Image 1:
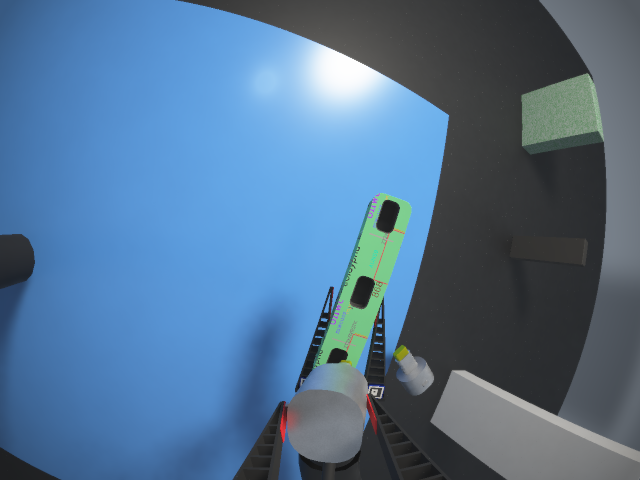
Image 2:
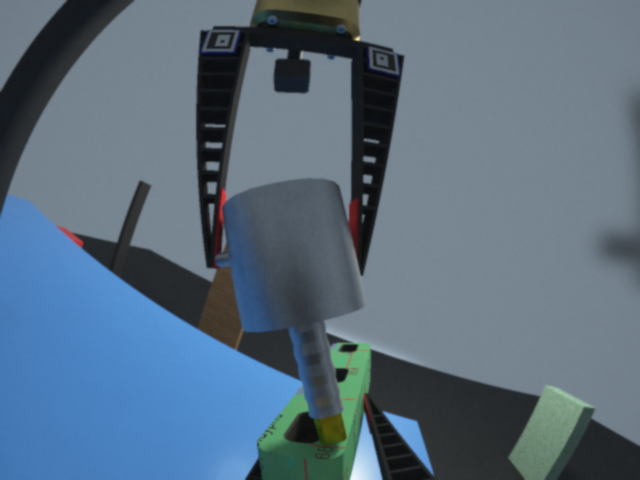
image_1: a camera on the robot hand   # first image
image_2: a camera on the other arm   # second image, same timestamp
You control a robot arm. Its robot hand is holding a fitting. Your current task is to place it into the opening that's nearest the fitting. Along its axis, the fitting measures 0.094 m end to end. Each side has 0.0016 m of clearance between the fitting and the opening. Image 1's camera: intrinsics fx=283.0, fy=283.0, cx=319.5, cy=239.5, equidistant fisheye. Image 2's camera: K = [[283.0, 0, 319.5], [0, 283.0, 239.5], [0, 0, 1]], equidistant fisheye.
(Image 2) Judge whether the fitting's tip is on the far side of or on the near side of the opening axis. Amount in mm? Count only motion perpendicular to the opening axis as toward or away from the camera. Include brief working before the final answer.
Image 2: tip at (331, 431), opening at (307, 426)
Image 1: tip at (345, 371), opening at (335, 362)
Let g be the gap along the axis, d the offset away from image 2's camera, and s the offset to the right in image 2
s ≈ 9.6 mm
In image 2 it looks -2.8 mm out along the axis: 0.86 g + 0.52 d - 0.02 s = -2.8
In image 1 it looks 8.2 mm out along the axis: 0.41 g - 0.91 d + 0.1 s = 8.2
Solving: g = 1.4 mm, d = -7.3 mm
Answer: 7.3 mm to the near side
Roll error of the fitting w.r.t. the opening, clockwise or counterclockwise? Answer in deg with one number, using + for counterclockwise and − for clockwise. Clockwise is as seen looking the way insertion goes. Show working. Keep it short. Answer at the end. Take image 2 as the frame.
Across its tip, its midline runs from (319, 433) to (343, 428)
Matched to the opening, that would run from (319, 431) to (343, 430)
So it's rolled about 19° counterclockwise
Answer: 19
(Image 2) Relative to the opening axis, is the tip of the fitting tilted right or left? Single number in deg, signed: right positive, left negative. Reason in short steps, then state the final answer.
Tip at (331, 431)
50 mm back along its center line: (304, 317)
If it were straight, that would be at (327, 315)
The difference has a component of 23.3 px left
At about 2.66 px/mm, that's 23.3 / 2.66 = 8.8 mm
Its back end leans asin(8.8 / 50) = 10° that way, so its tip points right
Answer: 10
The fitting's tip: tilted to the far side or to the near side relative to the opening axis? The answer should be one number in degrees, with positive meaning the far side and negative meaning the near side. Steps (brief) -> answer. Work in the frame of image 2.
If it were straight, the fitting would be seen about 58° from end-on
It's seen about 60° from end-on
Its back end leans 60 - 58 = 2° to the far side, so its tip points to the near side
Answer: -2
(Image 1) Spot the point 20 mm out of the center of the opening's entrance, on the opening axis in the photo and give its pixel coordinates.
(335, 372)
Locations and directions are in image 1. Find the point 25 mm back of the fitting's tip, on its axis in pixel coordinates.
(341, 382)
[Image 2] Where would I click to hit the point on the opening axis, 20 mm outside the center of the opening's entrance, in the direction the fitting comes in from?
(305, 386)
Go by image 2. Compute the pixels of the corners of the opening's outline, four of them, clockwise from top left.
(301, 411), (329, 414), (316, 443), (283, 439)
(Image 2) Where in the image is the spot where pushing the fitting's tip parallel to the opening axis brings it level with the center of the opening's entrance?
(331, 433)
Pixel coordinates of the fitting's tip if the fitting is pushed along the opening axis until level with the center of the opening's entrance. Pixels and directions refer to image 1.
(345, 370)
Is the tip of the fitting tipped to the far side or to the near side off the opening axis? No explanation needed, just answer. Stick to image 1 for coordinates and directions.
Far side
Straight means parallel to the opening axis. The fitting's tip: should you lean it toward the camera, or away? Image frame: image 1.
toward
